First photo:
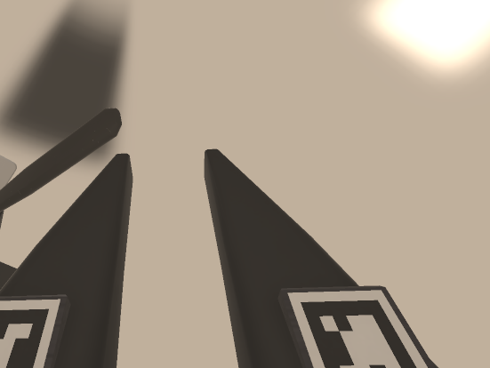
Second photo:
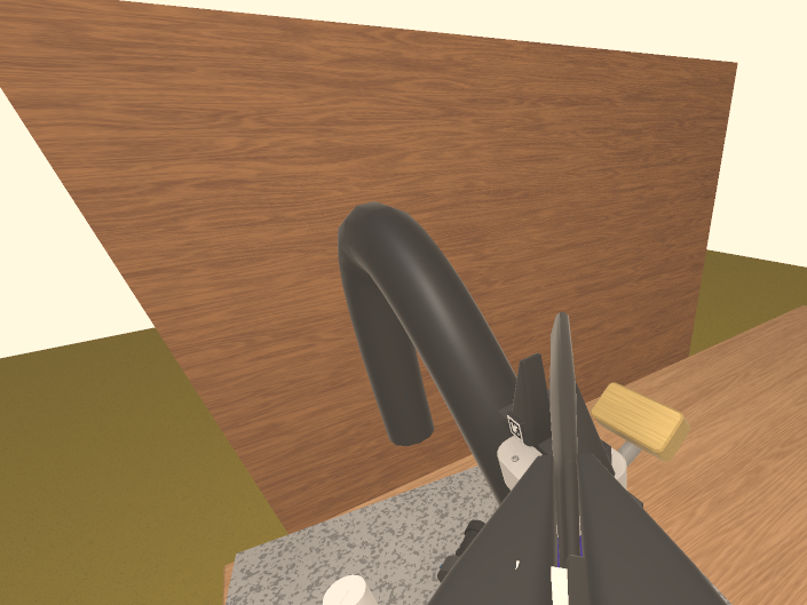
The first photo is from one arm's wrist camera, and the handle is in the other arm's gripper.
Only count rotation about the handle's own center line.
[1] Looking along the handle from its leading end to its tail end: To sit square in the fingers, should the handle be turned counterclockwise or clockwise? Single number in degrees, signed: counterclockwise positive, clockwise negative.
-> -18

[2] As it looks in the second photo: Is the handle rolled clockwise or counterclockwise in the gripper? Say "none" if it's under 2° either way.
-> Clockwise
